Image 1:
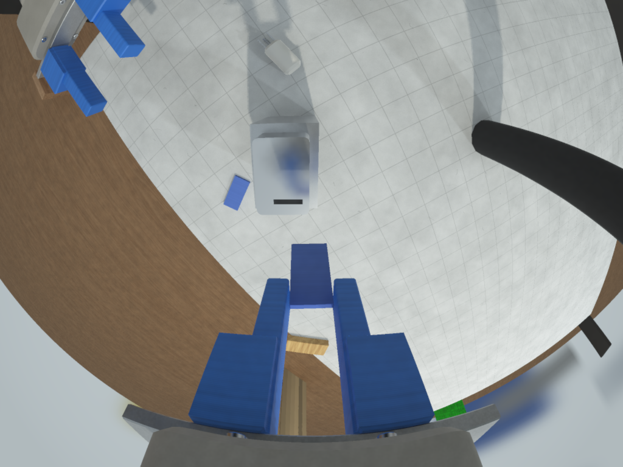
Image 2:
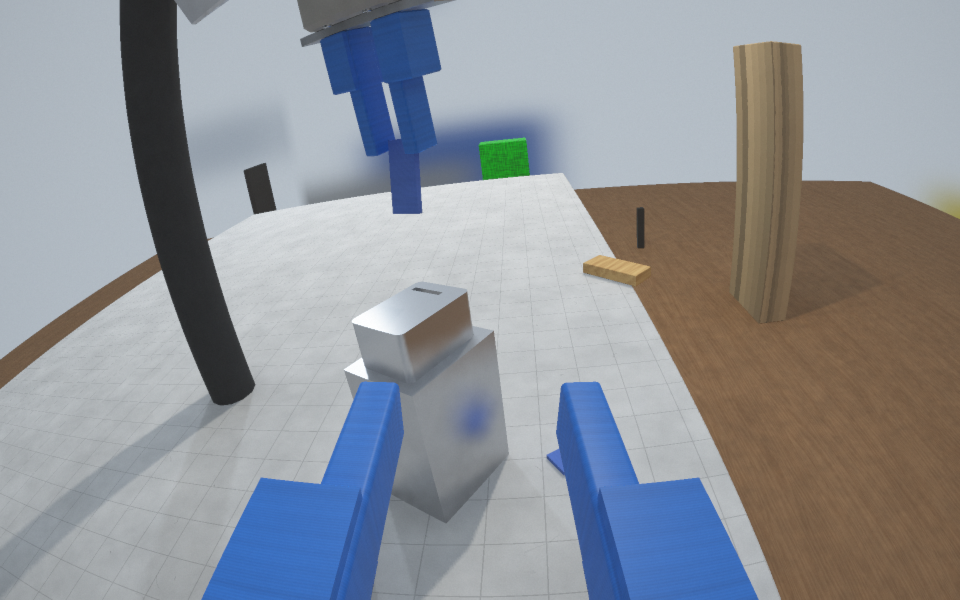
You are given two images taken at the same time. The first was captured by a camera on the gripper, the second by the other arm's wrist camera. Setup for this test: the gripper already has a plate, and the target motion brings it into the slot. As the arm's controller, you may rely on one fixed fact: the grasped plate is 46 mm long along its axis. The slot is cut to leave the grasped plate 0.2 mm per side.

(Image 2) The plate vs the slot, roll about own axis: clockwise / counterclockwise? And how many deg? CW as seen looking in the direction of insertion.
Counterclockwise, 1°

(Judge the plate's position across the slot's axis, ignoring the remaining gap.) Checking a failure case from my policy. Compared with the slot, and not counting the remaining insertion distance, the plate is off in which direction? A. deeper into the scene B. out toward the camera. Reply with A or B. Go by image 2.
A

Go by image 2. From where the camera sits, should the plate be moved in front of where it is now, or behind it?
in front

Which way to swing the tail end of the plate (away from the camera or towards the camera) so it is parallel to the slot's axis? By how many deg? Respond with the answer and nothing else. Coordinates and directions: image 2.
Towards, 7°

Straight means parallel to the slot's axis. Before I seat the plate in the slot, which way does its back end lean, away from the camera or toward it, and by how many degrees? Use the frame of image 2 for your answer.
Away from the camera, by 7 degrees.

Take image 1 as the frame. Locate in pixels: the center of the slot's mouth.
(288, 201)

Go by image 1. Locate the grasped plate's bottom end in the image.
(309, 245)

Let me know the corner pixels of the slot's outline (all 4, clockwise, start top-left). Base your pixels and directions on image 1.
(273, 199), (302, 199), (302, 204), (273, 204)

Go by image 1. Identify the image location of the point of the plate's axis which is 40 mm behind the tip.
(311, 297)

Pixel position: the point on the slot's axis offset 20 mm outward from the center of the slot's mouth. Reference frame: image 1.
(286, 212)

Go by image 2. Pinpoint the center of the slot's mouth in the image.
(426, 291)

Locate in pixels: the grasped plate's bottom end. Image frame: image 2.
(407, 213)

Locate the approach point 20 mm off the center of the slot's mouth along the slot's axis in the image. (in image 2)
(421, 260)

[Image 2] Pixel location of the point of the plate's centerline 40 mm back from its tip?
(403, 148)

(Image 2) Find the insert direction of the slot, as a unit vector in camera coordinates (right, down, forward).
[0.12, 0.90, 0.41]

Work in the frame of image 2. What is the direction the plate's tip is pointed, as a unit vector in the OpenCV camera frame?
[0.05, 0.96, 0.28]

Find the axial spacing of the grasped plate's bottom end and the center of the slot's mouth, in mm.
45 mm

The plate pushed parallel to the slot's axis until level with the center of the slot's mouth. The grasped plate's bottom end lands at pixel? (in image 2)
(419, 281)

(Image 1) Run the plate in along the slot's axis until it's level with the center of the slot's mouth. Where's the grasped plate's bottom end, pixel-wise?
(308, 214)

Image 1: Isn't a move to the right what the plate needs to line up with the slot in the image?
No
